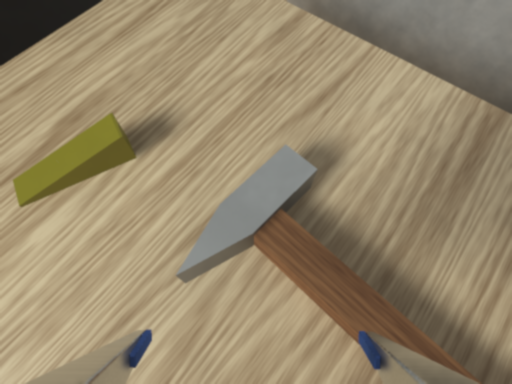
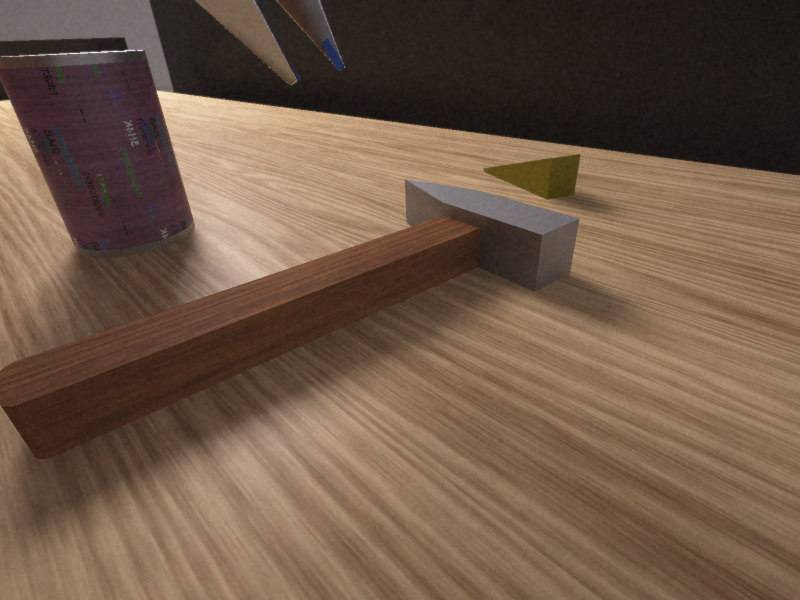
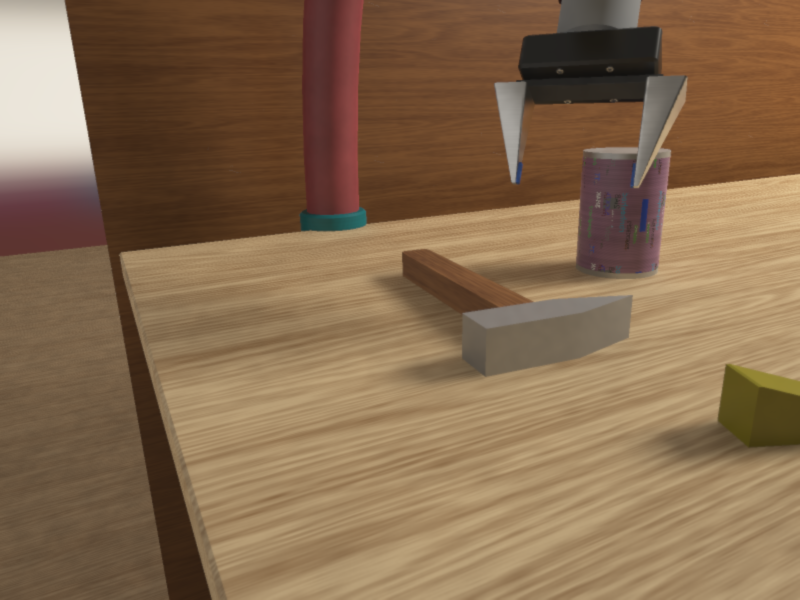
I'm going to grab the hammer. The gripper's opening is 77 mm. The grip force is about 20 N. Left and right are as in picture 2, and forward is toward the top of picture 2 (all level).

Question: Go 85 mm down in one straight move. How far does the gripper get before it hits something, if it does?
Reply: All the way
